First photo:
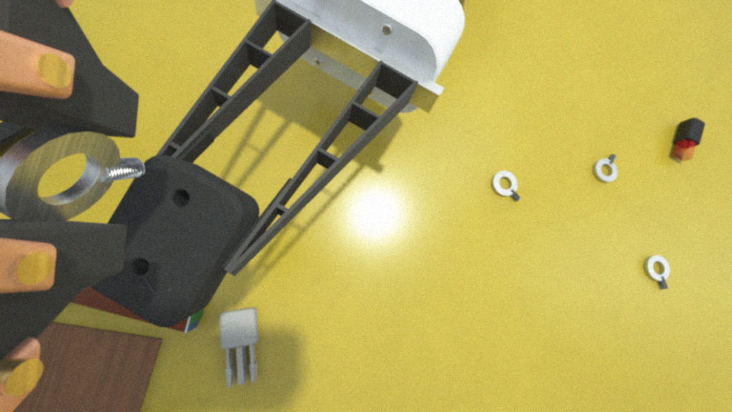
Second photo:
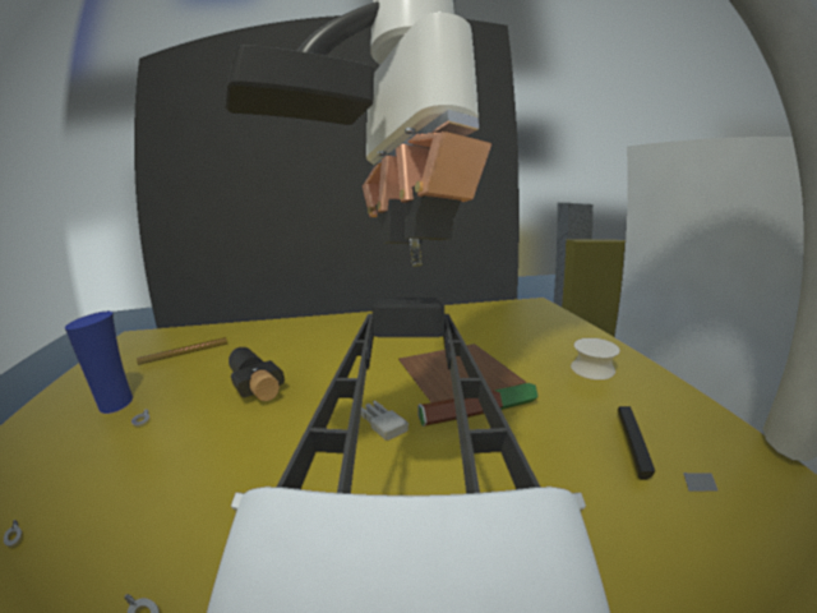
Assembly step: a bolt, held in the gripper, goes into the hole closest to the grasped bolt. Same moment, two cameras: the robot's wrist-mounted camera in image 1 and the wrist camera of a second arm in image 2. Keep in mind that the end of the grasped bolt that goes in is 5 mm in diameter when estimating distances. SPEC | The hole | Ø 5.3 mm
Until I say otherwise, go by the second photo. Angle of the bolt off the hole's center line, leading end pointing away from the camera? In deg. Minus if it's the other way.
-13
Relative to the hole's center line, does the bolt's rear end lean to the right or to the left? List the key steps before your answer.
Leading end at (416, 265)
10 mm back along its center line: (414, 245)
If it were straight, that would be at (416, 244)
The difference has a component of 2.1 px to the left
At about 2.09 px/mm, that's 2.1 / 2.09 = 1.0 mm
Its rear end leans asin(1.0 / 10) = 6° that way, so its leading end points to the right
=> Left
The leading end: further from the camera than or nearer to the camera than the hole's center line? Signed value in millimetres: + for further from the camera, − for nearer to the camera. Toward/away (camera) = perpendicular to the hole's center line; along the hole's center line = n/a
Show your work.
The second photo: leading end at (416, 265), hole at (410, 302)
The first photo: leading end at (135, 167), hole at (179, 198)
Let g be the gap along the axis, d the offset away from the second photo's camera, and s the offset to the right in the second photo
s ≈ 2.8 mm
In the second photo it looks 17.6 mm out along the axis: 1.0 g + 0.09 d = 17.6
In the first photo it looks -6.8 mm across the axis (down is positive): 0.9 d - 0.45 s = -6.8
Solving: g = 18.2 mm, d = -6.2 mm
=> -6.2
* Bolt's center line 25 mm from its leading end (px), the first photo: (14, 181)
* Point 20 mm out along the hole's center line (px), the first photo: (126, 194)
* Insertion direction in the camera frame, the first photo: [0.00, 0.03, 1.00]
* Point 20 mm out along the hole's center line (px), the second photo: (410, 262)
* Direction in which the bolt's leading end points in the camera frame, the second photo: [0.10, 0.99, -0.13]
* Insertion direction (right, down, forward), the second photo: [0.00, 1.00, 0.10]
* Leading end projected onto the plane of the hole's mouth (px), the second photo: (416, 303)
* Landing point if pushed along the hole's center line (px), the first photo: (182, 176)
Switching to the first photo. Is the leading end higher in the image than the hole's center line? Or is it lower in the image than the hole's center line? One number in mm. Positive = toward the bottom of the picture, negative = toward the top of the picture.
-6.8
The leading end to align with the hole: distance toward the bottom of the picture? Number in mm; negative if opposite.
+6.8
